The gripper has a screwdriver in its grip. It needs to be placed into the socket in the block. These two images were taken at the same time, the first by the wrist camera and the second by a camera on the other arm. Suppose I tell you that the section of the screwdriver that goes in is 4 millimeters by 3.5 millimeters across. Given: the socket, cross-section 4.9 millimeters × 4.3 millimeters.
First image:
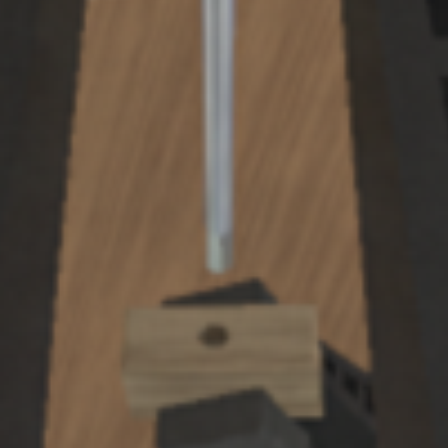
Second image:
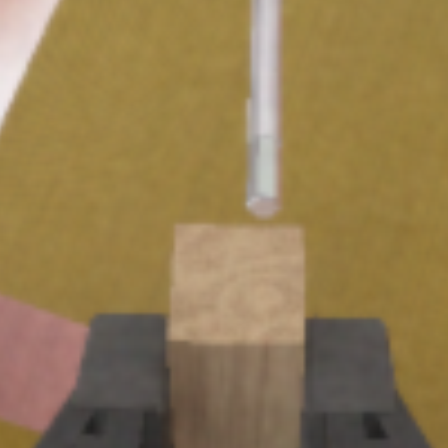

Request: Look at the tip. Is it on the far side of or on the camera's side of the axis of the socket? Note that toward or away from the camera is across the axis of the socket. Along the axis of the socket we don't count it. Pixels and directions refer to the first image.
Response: Far side

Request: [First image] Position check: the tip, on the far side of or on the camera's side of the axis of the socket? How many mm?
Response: Far side, 2.4 mm

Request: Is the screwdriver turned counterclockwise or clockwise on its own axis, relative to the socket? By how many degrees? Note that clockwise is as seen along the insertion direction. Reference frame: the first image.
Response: Can't tell exactly from this view: somewhere between 31 degrees clockwise and 9 degrees counterclockwise. A closer look or another angle would help.
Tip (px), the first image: (219, 263)
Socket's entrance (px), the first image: (213, 335)
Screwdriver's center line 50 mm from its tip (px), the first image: (217, 26)
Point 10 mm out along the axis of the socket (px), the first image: (209, 300)
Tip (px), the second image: (264, 207)
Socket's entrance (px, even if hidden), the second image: (239, 324)
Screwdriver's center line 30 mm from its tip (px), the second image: (267, 38)
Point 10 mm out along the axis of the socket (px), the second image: (240, 257)
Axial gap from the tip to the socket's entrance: 16.2 mm
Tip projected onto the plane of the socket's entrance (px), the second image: (263, 313)
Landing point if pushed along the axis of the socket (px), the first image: (225, 321)

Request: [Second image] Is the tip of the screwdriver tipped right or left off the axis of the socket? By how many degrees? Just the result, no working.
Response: 0 degrees
